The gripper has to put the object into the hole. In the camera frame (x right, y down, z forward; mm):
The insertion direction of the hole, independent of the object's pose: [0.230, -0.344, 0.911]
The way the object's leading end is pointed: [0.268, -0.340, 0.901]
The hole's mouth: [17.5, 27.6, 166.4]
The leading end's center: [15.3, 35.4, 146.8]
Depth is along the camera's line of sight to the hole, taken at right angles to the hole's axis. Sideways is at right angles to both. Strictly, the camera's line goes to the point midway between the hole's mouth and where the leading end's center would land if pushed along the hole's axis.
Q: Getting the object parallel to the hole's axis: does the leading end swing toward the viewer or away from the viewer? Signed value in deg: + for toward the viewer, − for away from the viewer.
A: 0

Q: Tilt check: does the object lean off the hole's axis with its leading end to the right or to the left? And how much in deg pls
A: 2° right

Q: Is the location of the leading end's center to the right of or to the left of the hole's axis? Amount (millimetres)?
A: 2.7 mm right
